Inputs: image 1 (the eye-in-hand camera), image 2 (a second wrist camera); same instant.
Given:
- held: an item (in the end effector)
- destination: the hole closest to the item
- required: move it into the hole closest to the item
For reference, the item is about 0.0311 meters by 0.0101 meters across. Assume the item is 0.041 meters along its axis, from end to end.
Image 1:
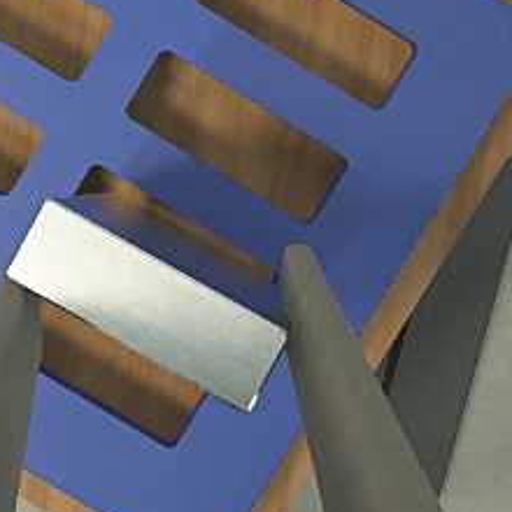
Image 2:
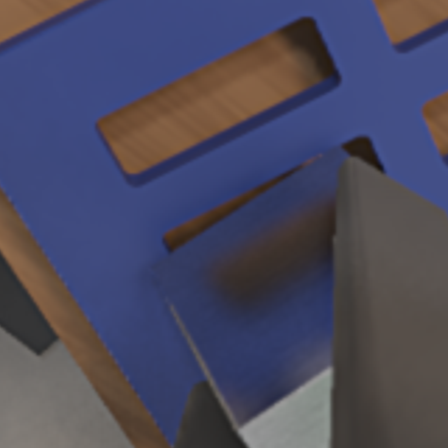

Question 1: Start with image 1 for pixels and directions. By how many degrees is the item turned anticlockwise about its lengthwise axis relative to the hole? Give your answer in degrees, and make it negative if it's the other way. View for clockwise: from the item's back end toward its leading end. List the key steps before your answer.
Across its leading end, its midline runs from (90, 220) to (277, 325)
Matched to the hole, that would run from (93, 216) to (274, 330)
So it's rolled about 3° anticlockwise
Answer: 3
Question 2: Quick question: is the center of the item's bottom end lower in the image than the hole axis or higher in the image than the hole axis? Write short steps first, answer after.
Leading end at (182, 272), hole at (167, 251)
Gap along the axis ≈ 3.5 mm
Pushed straight in, it lands at (182, 268)
Its miss has a component of 17.3 px toward the bottom of the picture
Scale that way ≈ 6.7 px/mm
Offset = 17.3 / 6.7 = 2.6 mm
Answer: Lower
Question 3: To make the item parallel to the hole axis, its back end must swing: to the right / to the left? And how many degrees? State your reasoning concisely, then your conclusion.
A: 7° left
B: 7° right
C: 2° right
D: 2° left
Leading end at (182, 272)
30 mm back along its center line: (157, 294)
If it were straight, that would be at (189, 314)
The difference has a component of 31.9 px to the left
At about 8.38 px/mm, that's 31.9 / 8.38 = 3.8 mm
Its back end leans asin(3.8 / 30) = 7° that way, so its leading end points to the right
Answer: B
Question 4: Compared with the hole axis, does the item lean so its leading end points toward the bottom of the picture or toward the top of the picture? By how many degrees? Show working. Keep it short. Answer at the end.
Leading end at (182, 272)
30 mm back along its center line: (157, 294)
If it were straight, that would be at (189, 314)
The difference has a component of 20.2 px toward the top of the picture
At about 8.3 px/mm, that's 20.2 / 8.3 = 2.4 mm
Its back end leans asin(2.4 / 30) = 5° that way, so its leading end points toward the bottom of the picture
Answer: Down, 5°
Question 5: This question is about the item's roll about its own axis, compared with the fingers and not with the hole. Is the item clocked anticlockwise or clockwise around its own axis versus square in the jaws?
Clockwise
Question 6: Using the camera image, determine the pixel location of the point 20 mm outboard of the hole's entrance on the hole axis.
(169, 274)
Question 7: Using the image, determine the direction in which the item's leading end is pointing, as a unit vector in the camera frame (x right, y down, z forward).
[0.13, 0.03, 0.99]
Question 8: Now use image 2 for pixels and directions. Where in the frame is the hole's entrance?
(279, 215)
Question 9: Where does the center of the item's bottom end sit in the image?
(260, 231)
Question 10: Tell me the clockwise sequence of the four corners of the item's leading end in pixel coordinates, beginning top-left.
(147, 267), (337, 142), (368, 197), (183, 319)
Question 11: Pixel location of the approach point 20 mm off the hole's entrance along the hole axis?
(309, 288)
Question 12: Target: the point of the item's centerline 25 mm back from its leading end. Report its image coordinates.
(324, 314)
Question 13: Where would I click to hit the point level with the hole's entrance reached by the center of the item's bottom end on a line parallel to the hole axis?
(256, 219)
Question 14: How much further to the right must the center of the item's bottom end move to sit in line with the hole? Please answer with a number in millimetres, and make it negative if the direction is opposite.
3.3
